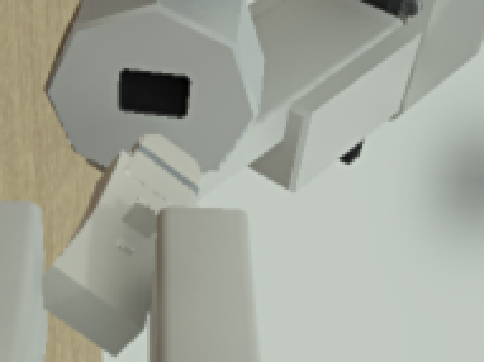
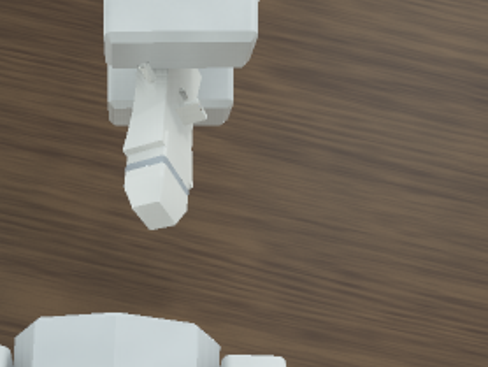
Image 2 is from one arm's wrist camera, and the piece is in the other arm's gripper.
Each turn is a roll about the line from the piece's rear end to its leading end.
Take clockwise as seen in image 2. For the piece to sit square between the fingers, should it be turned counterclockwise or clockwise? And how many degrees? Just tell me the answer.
Clockwise, 29.5°

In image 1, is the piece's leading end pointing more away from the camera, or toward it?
Away
